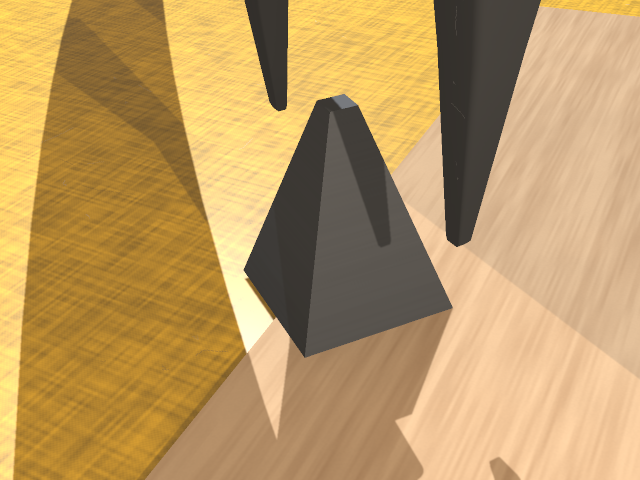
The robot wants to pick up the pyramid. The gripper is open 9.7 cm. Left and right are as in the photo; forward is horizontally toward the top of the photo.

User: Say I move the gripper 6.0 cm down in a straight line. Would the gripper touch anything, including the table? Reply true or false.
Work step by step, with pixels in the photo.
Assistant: Path of the gripper's tip: (356, 165) to (360, 318)
Height above the table: 4.4 cm to -1.5 cm
After 4.5 cm, a finger hits the table at (449, 361).
Answer: true
